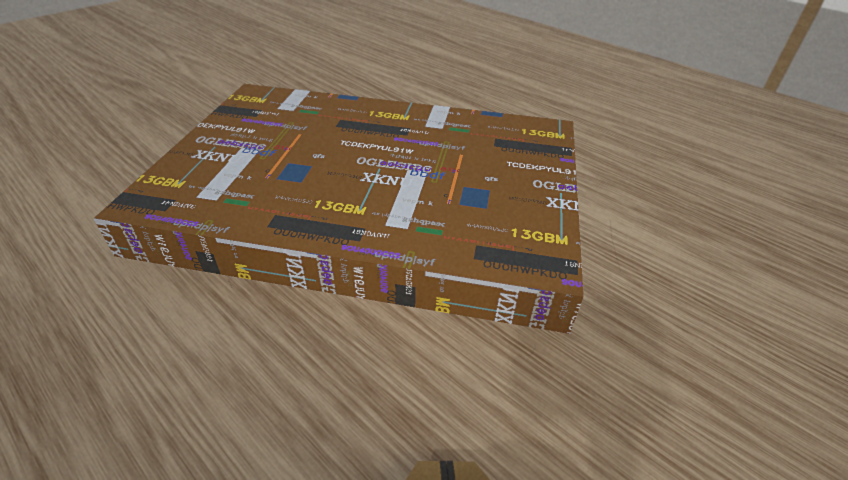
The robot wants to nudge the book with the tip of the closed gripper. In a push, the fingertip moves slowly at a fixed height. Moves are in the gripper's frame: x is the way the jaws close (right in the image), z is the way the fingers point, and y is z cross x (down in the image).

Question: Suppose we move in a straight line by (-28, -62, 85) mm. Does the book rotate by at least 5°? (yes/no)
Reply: no
